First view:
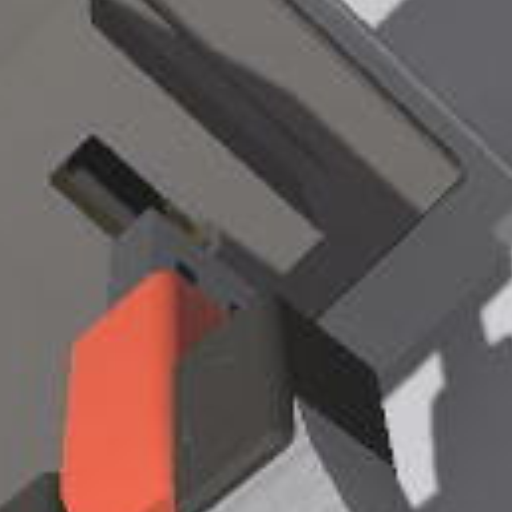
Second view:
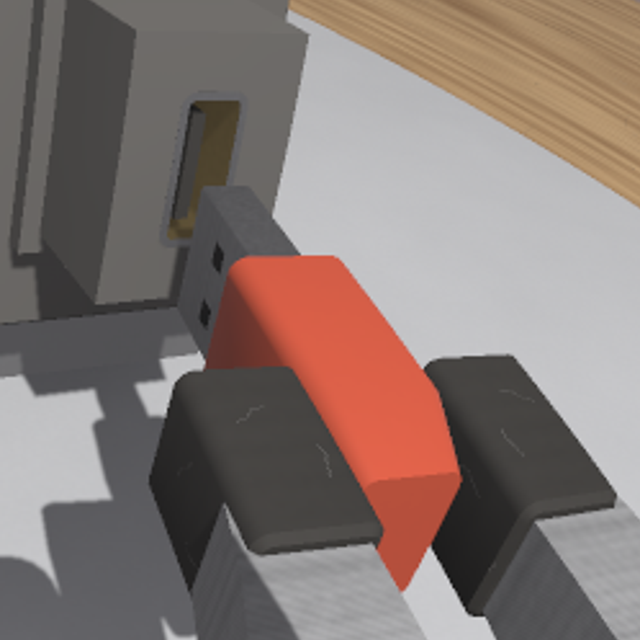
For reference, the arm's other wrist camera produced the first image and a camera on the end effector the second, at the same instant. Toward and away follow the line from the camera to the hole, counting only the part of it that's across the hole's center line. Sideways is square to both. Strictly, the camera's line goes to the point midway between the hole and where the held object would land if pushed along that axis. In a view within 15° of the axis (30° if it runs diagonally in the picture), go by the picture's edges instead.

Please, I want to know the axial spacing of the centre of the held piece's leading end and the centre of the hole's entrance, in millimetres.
3 mm
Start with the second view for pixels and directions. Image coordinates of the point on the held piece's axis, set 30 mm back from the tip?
[364, 503]
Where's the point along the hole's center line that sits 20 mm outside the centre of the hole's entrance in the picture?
[340, 295]
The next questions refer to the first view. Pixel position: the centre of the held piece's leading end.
[190, 271]
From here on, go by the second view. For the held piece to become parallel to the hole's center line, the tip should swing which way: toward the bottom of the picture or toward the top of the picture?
Down
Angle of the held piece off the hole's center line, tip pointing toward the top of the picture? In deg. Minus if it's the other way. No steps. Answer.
8
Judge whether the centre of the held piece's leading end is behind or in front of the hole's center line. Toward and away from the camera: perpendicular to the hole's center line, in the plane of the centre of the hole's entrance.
Behind
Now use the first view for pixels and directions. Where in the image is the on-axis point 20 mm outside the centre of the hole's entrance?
[147, 324]
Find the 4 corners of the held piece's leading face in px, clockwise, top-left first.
[108, 242], [151, 204], [270, 299], [227, 335]
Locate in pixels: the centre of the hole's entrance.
[130, 210]
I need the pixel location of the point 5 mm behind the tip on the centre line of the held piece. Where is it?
[191, 308]
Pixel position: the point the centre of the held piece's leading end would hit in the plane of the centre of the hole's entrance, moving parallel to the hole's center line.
[186, 255]
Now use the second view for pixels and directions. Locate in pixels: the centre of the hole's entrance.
[203, 171]
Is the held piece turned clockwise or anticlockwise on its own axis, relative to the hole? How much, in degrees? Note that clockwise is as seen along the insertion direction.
Anticlockwise, 2 deg
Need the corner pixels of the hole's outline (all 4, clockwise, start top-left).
[190, 100], [241, 100], [215, 236], [165, 239]
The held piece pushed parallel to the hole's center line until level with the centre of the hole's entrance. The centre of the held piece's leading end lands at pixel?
[194, 230]
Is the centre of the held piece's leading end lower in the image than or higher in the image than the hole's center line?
Lower
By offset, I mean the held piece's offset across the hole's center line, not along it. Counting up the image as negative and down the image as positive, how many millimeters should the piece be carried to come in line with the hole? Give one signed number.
-4 mm
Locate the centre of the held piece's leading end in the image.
[212, 248]
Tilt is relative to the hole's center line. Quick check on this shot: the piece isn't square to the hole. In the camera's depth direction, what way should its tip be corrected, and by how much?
Toward the camera, 5°
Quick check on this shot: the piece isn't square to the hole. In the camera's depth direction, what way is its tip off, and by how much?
Away from the camera, 5°
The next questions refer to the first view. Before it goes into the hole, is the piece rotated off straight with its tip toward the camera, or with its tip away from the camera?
It's rotated with its tip toward the camera.
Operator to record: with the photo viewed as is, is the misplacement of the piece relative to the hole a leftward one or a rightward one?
Rightward
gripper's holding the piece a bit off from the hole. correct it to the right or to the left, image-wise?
to the left
